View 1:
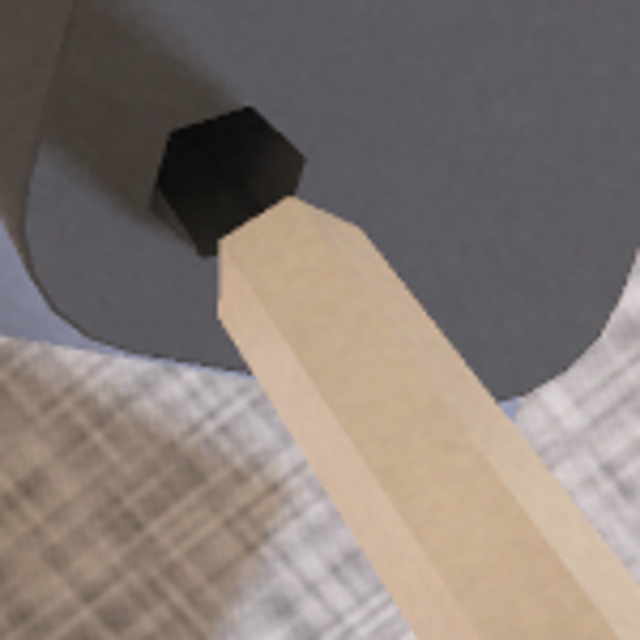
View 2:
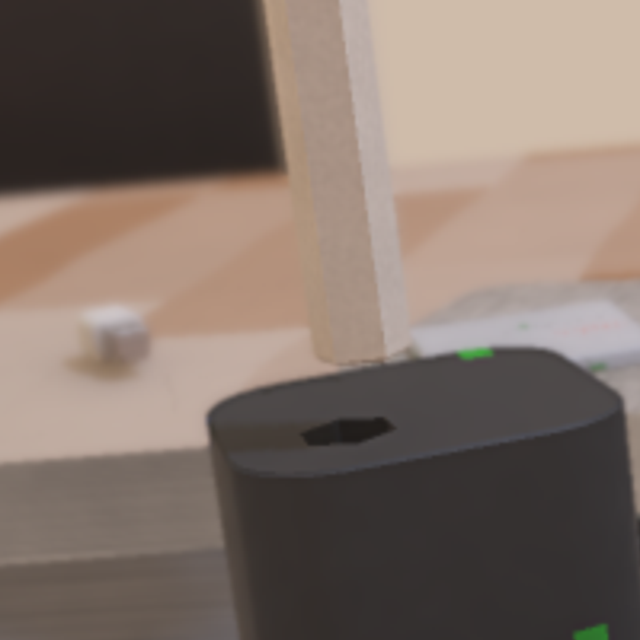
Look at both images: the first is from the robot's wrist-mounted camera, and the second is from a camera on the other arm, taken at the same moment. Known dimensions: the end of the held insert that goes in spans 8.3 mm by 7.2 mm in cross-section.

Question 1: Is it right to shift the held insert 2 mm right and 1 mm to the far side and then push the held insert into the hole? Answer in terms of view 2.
Not yet. That move goes the wrong way. Roll the held insert 16° clockwise, as seen from its back end. Shift the held insert 2 mm left and 1 mm to the far side. Then guide it straight in.
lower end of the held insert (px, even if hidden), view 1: (286, 269)
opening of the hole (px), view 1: (227, 183)
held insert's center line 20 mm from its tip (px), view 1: (410, 446)
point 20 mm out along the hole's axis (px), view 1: (337, 341)
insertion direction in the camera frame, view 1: [-0.13, -0.34, 0.93]
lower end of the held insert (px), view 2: (363, 355)
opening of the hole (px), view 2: (347, 431)
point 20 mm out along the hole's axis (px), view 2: (315, 198)
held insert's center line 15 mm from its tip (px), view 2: (339, 177)
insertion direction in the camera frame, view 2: [0.12, 0.97, 0.23]
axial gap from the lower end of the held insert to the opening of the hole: 7 mm
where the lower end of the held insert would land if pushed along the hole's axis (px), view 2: (374, 432)
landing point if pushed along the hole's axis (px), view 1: (252, 219)
